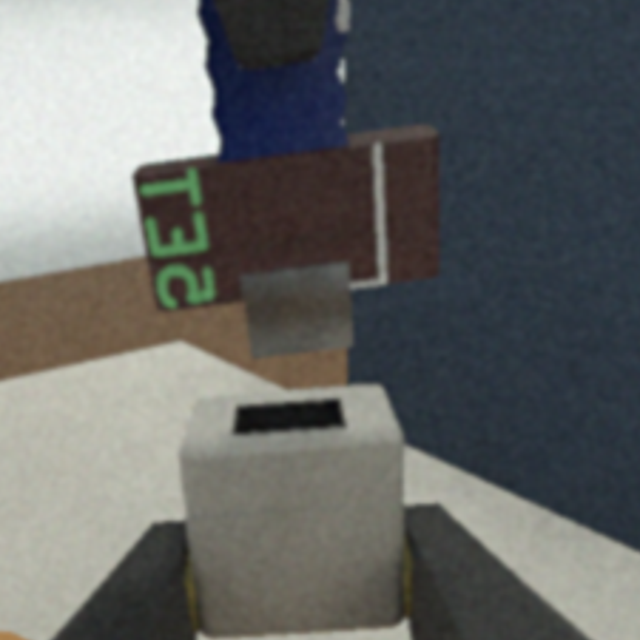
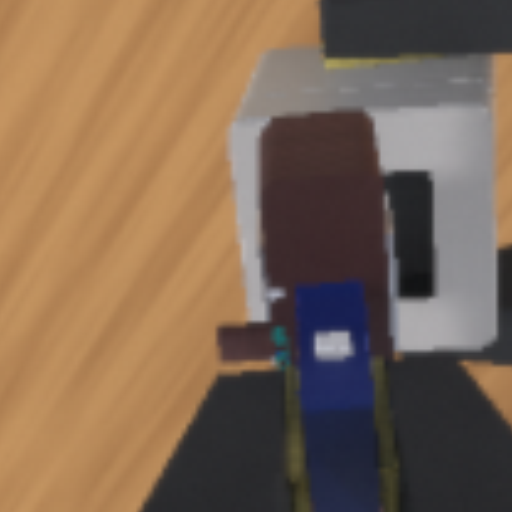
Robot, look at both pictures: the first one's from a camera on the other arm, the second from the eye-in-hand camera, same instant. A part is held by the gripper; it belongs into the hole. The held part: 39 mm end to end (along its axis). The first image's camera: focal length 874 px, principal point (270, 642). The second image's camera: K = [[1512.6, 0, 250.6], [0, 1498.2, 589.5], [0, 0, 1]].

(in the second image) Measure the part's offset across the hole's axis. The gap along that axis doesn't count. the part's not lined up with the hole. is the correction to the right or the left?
to the right

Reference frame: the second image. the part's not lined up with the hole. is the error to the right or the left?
to the left

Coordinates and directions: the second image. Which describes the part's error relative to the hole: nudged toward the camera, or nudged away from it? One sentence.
It's nudged toward the camera.

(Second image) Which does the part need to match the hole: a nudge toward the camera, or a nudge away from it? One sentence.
It needs a nudge away from the camera.

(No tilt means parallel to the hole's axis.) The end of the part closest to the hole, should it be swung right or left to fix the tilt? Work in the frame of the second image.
It should be swung right.

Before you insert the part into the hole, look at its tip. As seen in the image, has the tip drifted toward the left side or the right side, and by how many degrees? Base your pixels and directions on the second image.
The left side, 7 degrees

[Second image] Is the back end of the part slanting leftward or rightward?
It slants rightward.
